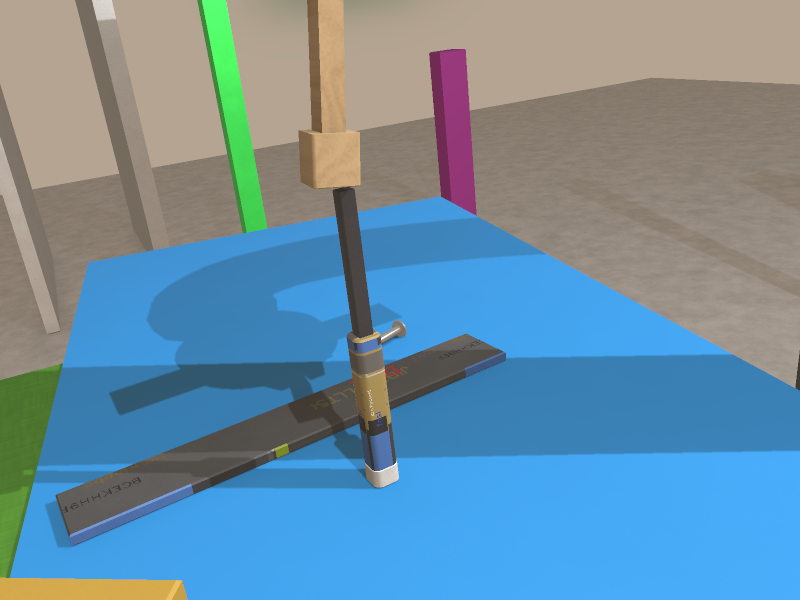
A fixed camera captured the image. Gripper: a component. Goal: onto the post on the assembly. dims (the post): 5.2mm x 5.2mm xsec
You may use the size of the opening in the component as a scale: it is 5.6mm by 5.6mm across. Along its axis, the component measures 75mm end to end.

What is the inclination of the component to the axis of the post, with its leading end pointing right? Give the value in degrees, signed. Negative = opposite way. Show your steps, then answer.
Leading end at (330, 184)
30 mm back along its center line: (327, 76)
If it were straight, that would be at (314, 77)
The difference has a component of 12.2 px right
At about 3.62 px/mm, that's 12.2 / 3.62 = 3.4 mm
Its back end leans asin(3.4 / 30) = 7° that way, so its leading end points left
So: -7
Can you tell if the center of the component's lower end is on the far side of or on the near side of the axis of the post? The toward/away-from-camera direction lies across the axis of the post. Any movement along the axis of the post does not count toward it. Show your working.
Leading end at (330, 184), post at (343, 189)
Gap along the axis ≈ 2.5 mm
Pushed straight on, it lands at (331, 192)
Its miss has a component of 1.6 px to the near side
Scale that way ≈ 0.77 px/mm
Offset = 1.6 / 0.77 = 2.1 mm
So: Near side
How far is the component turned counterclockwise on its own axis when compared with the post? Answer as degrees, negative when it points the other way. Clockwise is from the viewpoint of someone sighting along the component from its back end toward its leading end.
-7
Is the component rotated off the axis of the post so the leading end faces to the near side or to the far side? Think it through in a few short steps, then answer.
If it were straight, the component would be seen about 78° from end-on
It's seen about 81° from end-on
Its back end leans 81 - 78 = 3° to the far side, so its leading end points to the near side
So: Near side
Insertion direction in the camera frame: [0.10, 0.92, 0.38]
